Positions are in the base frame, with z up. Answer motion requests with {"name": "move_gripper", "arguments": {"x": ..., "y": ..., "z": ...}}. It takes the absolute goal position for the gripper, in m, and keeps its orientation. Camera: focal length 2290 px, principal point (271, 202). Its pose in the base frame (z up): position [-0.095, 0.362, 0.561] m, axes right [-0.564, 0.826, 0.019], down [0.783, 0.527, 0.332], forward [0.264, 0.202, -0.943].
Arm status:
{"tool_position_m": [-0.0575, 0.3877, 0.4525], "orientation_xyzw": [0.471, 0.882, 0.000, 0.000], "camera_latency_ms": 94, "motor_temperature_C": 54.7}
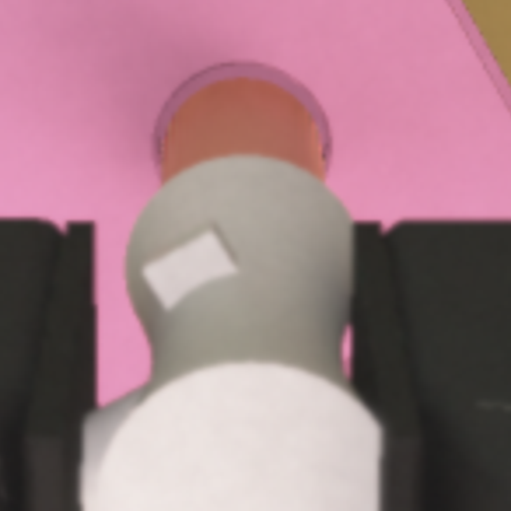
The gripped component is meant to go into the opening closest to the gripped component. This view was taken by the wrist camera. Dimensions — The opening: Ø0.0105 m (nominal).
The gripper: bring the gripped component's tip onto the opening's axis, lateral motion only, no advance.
{"name": "move_gripper", "arguments": {"x": -0.0575, "y": 0.3877, "z": 0.4525}}
